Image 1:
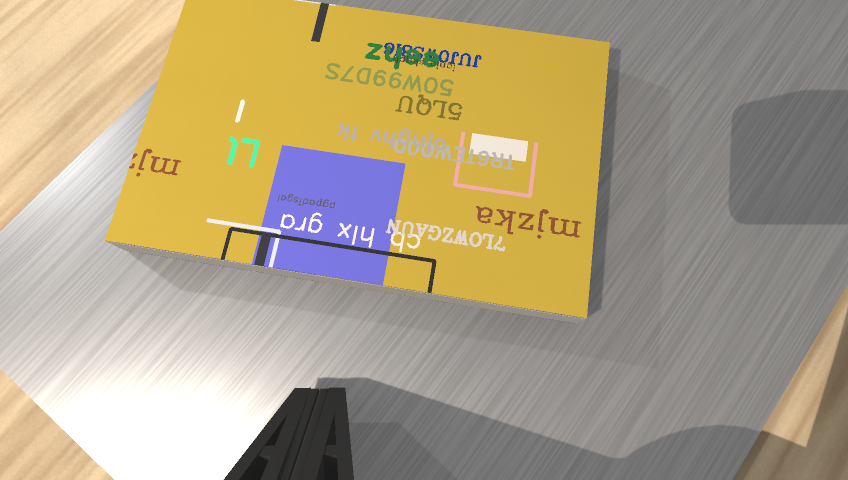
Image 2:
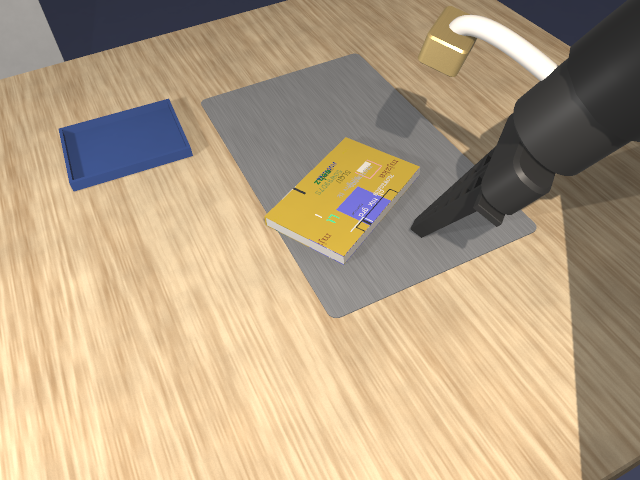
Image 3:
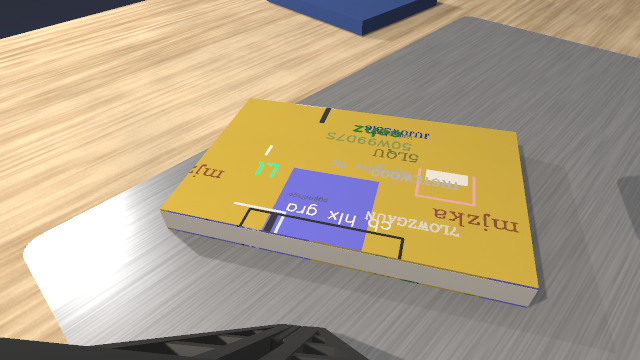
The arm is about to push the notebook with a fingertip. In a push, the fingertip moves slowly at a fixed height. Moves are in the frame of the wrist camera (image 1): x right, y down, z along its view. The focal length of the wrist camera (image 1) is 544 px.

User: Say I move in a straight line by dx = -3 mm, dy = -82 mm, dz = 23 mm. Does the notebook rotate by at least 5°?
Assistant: Yes
